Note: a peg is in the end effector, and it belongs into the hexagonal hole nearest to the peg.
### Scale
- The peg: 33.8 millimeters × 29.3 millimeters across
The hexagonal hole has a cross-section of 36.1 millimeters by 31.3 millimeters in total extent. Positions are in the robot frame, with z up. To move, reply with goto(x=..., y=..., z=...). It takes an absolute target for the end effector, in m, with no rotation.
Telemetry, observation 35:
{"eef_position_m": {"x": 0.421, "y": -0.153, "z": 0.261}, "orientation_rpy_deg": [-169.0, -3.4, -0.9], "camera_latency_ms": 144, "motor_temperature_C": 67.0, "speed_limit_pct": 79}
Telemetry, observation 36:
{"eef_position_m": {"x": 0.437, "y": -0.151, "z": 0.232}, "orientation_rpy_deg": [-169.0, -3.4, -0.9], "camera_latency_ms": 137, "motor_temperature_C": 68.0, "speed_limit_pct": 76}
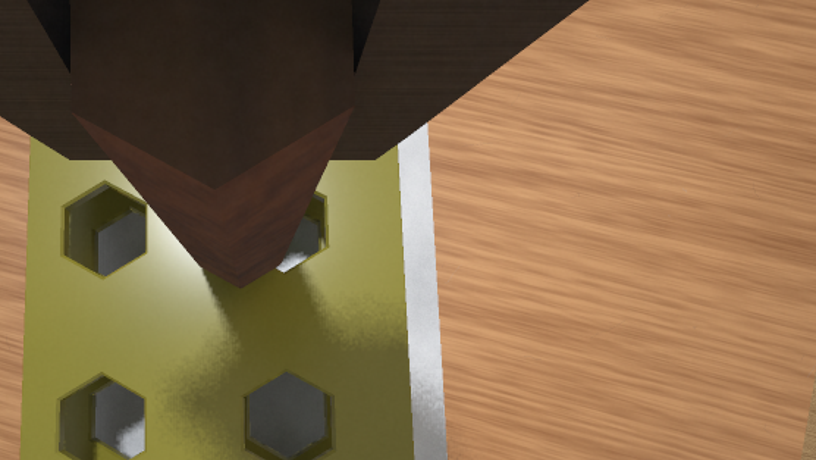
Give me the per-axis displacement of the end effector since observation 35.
{"x": 0.016, "y": 0.002, "z": -0.029}

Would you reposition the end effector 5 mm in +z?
goto(x=0.437, y=-0.151, z=0.237)

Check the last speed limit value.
76%
